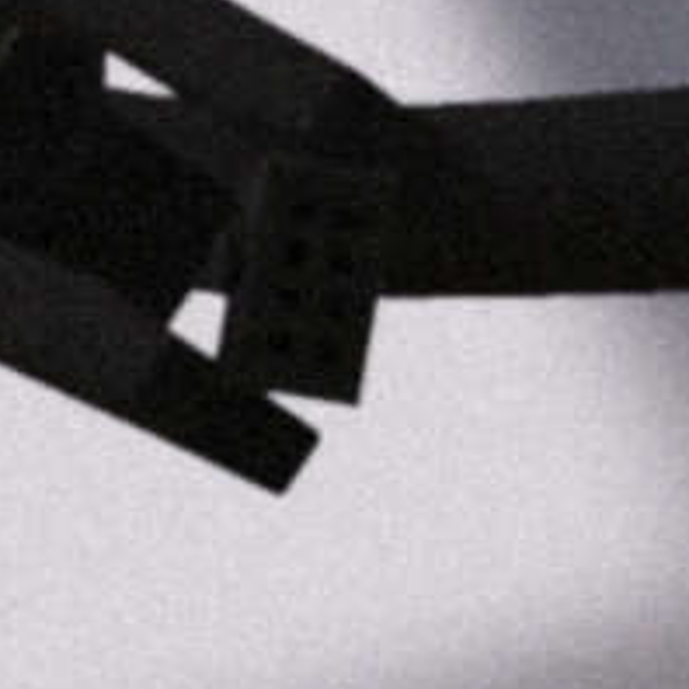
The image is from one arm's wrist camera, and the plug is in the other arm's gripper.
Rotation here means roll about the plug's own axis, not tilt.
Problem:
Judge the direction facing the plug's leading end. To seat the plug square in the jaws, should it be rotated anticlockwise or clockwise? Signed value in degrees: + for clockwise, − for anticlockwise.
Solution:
23.7
